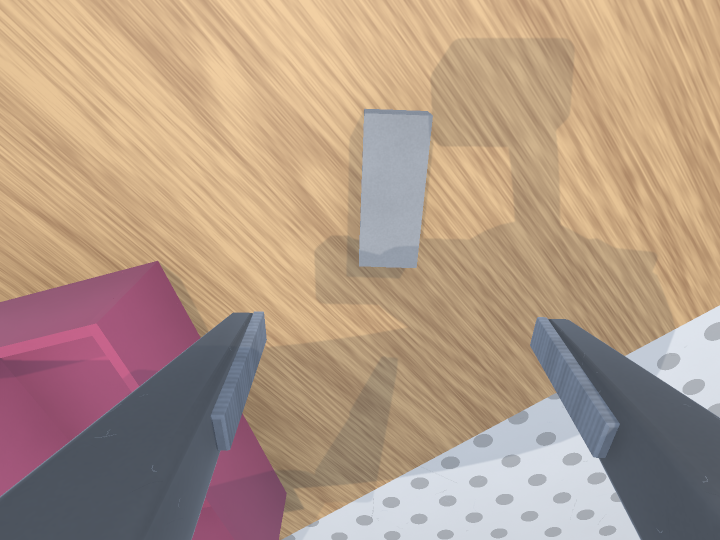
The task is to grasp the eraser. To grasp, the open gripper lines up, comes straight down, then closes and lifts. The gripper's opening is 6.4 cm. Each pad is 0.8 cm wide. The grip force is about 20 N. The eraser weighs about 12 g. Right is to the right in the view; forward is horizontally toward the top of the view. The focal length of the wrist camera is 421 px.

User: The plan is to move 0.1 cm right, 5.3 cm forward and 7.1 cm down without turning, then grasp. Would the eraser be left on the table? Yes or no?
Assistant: Yes

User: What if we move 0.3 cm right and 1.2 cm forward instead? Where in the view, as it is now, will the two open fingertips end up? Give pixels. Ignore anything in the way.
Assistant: (275, 279) and (558, 285)

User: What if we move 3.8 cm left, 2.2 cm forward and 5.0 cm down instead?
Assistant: (171, 180) and (370, 184)

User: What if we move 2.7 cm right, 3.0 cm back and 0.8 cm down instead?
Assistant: (375, 397) and (596, 401)

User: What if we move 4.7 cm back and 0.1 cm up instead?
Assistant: (281, 461) and (503, 466)

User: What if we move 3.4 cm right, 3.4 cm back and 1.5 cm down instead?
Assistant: (397, 387) and (604, 391)

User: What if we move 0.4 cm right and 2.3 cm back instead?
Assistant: (288, 397) and (529, 402)
